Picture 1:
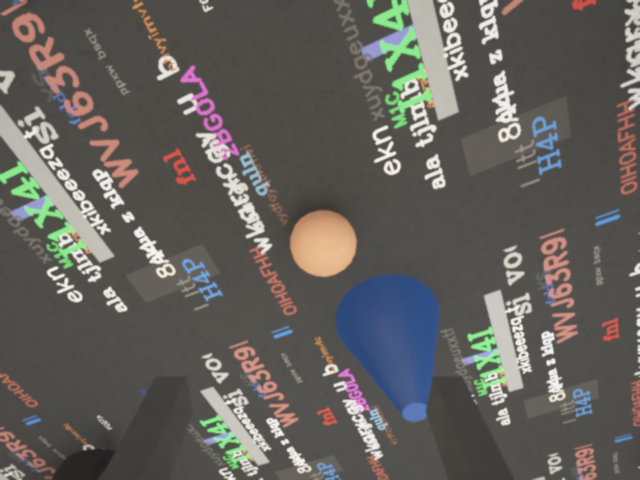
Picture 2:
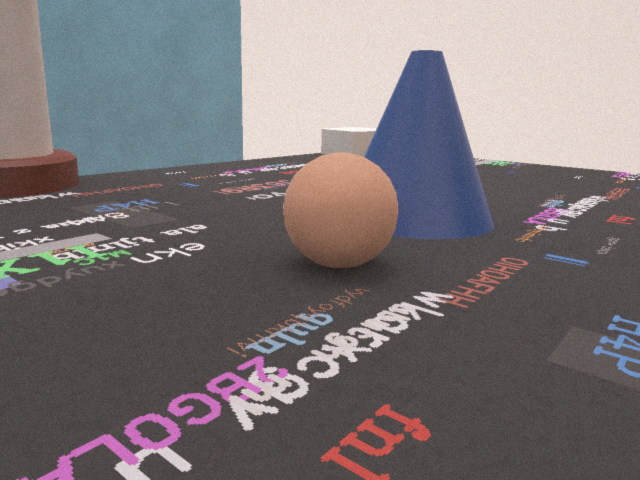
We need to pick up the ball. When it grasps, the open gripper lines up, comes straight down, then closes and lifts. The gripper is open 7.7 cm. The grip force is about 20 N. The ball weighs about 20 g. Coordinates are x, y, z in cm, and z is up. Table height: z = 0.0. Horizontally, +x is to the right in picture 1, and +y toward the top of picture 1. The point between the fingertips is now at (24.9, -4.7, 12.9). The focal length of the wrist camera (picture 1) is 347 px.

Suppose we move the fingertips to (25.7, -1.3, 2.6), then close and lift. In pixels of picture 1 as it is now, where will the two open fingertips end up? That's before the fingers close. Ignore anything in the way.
(257, 195) and (396, 197)

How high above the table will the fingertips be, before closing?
2.6 cm

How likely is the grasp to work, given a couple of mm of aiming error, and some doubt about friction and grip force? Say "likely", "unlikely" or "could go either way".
unlikely

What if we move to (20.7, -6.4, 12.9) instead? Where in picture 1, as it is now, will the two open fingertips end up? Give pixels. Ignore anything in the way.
(76, 430) and (302, 429)

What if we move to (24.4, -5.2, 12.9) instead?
(178, 405) and (411, 404)

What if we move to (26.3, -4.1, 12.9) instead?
(233, 379) and (474, 378)

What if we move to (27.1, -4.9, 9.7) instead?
(270, 332) and (458, 333)

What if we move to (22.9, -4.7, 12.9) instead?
(129, 393) and (368, 393)

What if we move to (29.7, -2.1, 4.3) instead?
(329, 220) and (476, 222)

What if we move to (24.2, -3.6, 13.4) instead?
(157, 381) and (417, 381)
